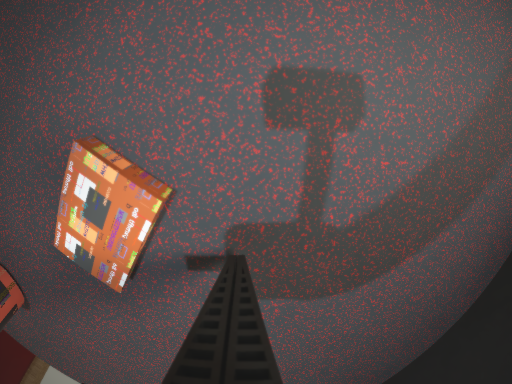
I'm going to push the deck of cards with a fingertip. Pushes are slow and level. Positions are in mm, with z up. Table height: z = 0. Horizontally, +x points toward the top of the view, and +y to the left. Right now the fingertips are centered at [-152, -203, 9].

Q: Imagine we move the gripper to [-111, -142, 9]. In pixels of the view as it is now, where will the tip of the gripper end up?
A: [134, 198]

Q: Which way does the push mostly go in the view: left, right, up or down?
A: left

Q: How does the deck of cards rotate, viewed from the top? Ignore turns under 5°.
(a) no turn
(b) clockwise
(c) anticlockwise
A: c

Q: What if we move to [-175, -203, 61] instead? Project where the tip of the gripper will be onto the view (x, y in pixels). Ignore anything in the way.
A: [234, 348]
